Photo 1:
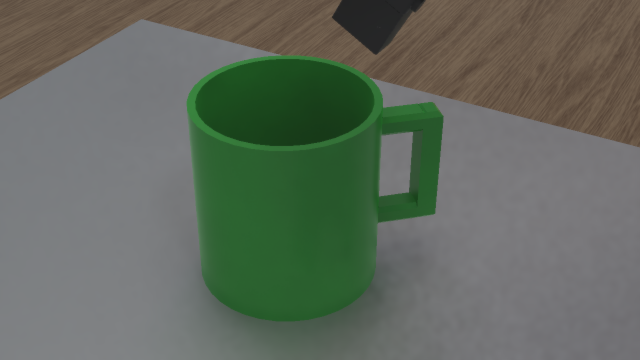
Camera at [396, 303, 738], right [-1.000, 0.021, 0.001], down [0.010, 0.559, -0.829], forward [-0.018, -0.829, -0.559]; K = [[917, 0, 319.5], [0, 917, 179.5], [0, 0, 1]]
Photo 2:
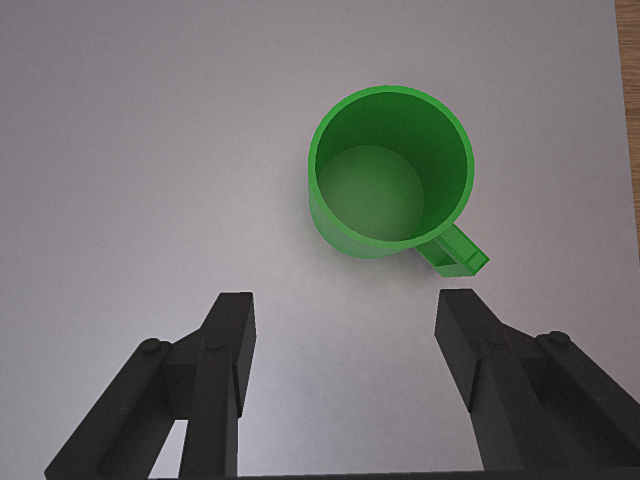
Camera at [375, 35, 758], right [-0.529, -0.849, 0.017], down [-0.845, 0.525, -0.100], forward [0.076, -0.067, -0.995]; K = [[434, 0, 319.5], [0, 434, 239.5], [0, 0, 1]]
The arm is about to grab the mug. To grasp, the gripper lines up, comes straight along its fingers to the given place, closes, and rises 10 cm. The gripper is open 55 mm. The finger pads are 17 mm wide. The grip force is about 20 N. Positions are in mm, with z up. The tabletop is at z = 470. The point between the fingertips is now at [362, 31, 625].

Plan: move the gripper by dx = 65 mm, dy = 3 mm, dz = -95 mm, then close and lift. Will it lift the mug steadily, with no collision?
No.
